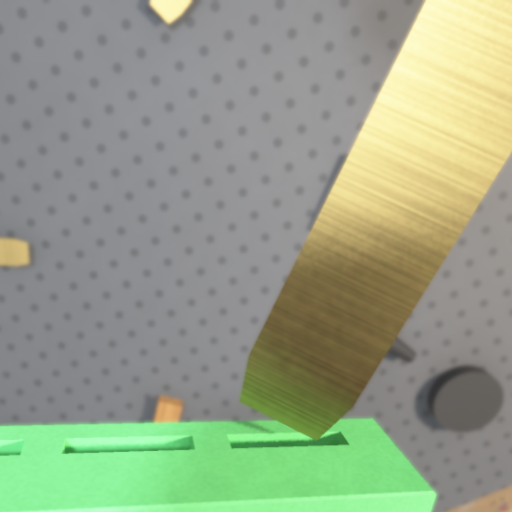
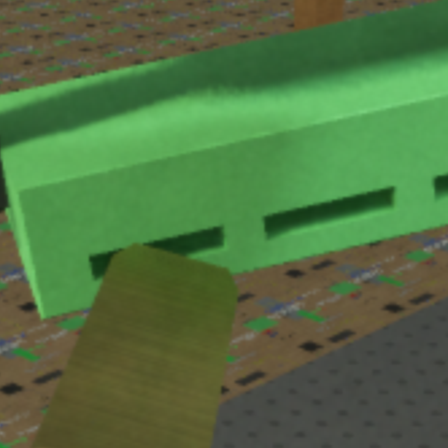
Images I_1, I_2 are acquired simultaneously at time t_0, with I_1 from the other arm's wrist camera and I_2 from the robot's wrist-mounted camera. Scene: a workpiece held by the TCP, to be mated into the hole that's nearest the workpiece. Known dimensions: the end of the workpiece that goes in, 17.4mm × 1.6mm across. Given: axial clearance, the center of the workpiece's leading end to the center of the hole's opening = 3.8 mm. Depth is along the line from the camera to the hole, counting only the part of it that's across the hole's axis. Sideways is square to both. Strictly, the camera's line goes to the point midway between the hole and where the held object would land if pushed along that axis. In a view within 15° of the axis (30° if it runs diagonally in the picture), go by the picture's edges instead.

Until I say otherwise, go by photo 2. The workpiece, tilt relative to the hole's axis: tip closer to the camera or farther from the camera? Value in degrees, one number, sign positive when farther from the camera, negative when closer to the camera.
10
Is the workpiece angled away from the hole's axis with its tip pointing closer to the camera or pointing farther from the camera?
farther
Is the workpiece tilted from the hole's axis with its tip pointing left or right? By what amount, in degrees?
right, 16°
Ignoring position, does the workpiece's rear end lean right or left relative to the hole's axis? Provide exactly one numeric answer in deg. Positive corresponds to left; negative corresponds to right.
16
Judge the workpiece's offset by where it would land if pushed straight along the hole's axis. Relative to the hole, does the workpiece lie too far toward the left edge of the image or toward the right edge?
It lies too far toward the right edge.
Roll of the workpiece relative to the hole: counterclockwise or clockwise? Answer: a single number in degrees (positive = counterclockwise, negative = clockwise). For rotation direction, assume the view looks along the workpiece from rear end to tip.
-23
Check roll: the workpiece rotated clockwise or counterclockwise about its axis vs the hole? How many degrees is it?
clockwise, 23°
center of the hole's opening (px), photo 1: (288, 439)
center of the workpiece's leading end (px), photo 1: (277, 419)
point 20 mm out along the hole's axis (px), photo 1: (307, 325)
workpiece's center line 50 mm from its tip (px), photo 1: (457, 98)
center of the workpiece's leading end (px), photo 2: (180, 258)
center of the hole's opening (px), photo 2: (158, 252)
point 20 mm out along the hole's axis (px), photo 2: (190, 306)
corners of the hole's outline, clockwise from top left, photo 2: (88, 255), (224, 224), (227, 249), (93, 280)
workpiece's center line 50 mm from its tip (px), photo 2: (132, 417)
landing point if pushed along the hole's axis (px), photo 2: (174, 248)
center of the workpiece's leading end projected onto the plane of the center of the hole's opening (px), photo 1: (274, 440)
